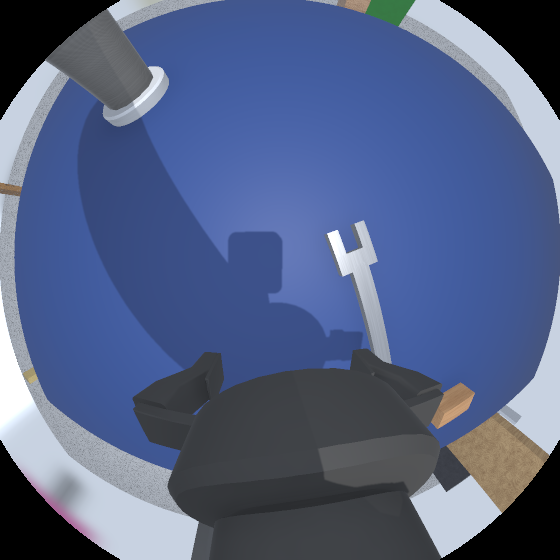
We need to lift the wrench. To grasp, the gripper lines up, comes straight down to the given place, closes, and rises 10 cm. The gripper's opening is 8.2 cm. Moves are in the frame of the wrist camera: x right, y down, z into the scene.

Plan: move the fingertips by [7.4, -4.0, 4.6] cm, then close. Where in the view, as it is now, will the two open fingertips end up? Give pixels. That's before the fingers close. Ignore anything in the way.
[326, 297] and [406, 294]

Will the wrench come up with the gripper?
Yes
